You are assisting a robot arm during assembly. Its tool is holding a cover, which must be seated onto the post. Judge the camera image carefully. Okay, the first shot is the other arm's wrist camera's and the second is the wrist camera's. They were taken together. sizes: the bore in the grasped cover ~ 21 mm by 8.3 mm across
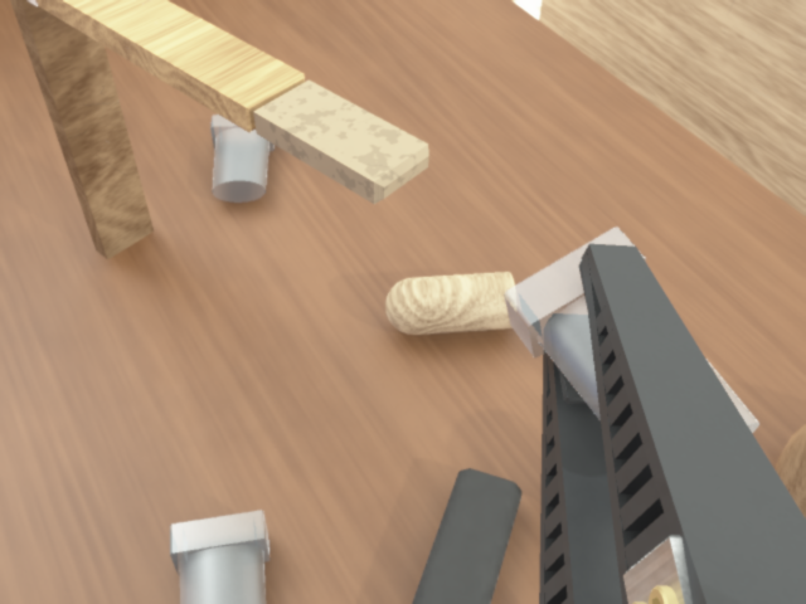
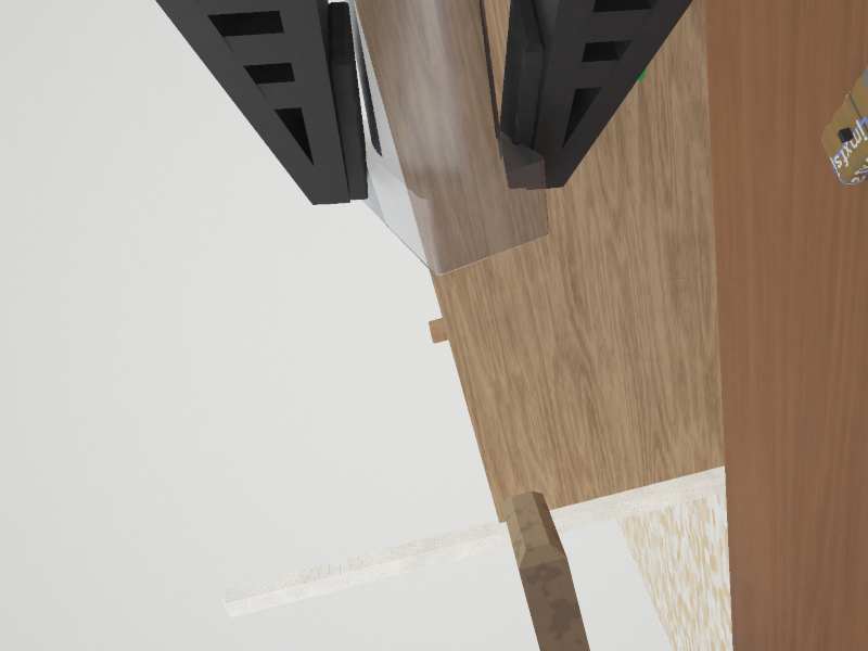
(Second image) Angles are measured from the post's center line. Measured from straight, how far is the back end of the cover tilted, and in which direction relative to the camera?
21°, toward the camera
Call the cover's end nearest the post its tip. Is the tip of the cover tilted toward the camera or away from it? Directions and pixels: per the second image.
away
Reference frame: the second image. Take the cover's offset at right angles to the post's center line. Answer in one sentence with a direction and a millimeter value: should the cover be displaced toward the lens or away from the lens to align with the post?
It should be displaced 3.7 mm away from the lens.
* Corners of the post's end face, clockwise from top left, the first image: [384, 187], [428, 155], [428, 167], [384, 198]
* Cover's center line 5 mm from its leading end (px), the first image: [576, 293]
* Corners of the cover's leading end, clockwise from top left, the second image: [354, 193], [450, 162], [552, 235], [436, 278]
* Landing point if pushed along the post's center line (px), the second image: [527, 532]
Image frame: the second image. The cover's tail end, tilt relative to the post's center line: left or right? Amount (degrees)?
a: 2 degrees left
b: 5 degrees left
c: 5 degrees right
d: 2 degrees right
c
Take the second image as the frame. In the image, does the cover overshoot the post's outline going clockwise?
No.
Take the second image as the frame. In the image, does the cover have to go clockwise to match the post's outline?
Yes.
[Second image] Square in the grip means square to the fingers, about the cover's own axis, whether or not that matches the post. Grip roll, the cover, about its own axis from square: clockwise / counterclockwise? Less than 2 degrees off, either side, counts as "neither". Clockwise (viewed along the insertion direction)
Counterclockwise
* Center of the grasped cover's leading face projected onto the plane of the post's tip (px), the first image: [396, 181]
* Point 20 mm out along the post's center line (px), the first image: [473, 214]
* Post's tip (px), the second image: [528, 518]
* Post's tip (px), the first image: [406, 176]
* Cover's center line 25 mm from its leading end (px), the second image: [412, 7]
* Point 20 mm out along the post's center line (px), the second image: [496, 393]
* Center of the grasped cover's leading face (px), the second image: [444, 212]
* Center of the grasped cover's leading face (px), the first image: [562, 277]
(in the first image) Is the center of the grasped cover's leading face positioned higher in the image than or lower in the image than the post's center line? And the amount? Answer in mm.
Lower, 2.2 mm
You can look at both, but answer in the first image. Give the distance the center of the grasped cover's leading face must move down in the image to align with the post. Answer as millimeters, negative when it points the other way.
-2.2
